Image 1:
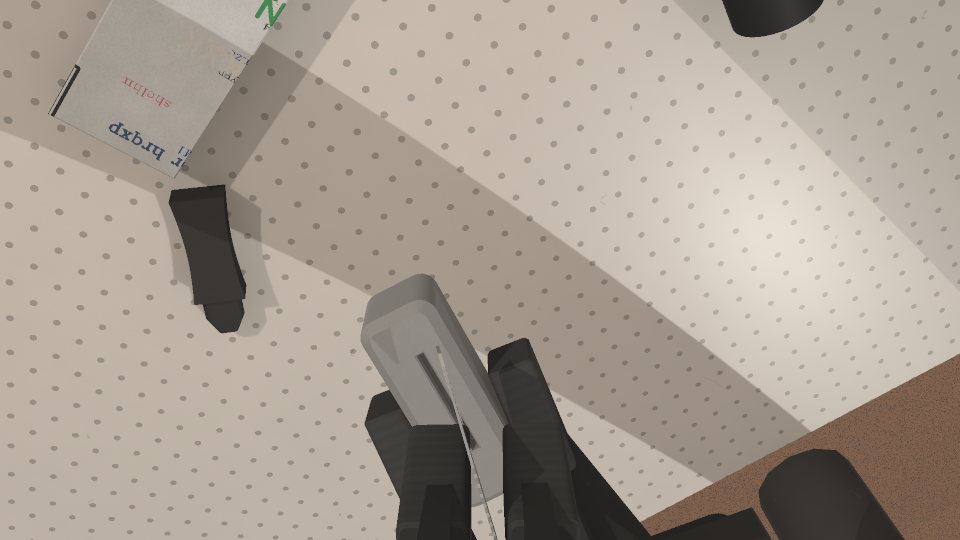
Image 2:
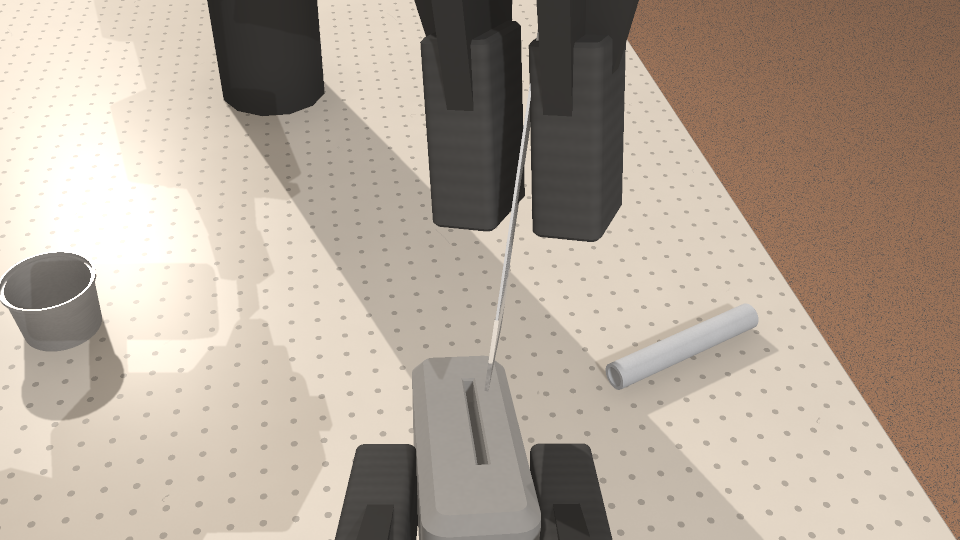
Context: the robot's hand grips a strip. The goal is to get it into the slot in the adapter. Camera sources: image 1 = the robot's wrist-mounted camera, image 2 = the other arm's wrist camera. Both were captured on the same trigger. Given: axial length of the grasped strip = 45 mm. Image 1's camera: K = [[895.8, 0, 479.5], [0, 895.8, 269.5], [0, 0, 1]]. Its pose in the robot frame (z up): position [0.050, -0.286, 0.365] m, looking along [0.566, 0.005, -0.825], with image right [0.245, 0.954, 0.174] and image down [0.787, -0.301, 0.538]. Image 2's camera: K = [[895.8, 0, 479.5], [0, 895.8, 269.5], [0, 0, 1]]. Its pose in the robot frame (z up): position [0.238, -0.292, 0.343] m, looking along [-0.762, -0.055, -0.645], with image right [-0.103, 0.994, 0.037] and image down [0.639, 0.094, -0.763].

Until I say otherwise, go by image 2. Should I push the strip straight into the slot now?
Not yet. Swing the strip's rear end 7° left and 3° closer to the camera, pivoting on its tip. Turn it 12° counterclockwise, as seen from its rear end. Move the strip 2.4 mm left and 3.7 mm closer to the camera. Then slide it straight in.
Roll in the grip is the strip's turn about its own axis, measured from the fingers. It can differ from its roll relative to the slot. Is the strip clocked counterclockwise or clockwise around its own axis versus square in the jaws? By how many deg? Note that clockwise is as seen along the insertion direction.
15° counterclockwise
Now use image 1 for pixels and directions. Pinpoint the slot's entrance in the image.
(448, 403)
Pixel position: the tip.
(454, 400)
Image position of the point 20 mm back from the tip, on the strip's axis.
(469, 451)
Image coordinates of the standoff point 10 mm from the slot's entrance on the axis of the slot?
(449, 430)
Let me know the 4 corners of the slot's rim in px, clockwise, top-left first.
(416, 356), (423, 353), (479, 448), (472, 451)
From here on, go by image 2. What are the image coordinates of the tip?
(493, 357)
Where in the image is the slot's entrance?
(475, 418)
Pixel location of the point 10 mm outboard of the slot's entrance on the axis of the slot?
(475, 354)
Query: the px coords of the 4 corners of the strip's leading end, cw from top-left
(497, 328), (501, 328), (488, 390), (484, 389)
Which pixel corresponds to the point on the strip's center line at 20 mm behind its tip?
(513, 220)
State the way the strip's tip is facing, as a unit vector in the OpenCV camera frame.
[-0.13, 0.93, 0.36]
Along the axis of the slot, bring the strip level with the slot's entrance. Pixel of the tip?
(492, 404)
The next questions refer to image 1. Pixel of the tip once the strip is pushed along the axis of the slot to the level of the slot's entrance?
(453, 381)
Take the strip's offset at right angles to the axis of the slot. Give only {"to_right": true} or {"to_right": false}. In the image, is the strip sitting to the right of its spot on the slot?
{"to_right": true}
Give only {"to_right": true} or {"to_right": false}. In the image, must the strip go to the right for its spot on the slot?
{"to_right": false}
